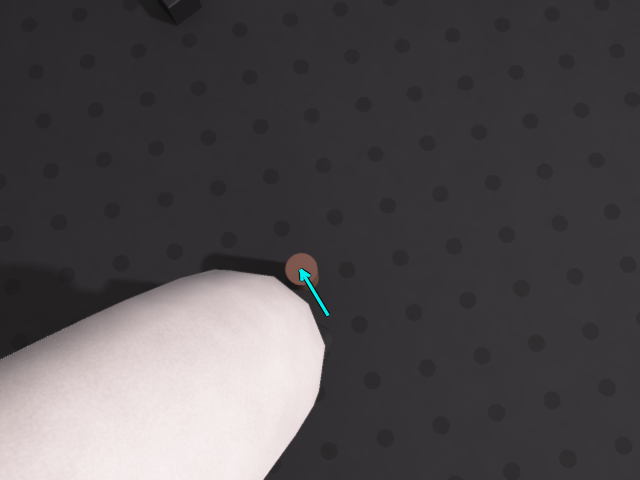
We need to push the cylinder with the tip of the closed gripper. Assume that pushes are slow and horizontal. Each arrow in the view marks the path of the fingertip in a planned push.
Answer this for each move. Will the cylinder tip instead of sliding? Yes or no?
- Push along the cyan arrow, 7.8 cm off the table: Yes
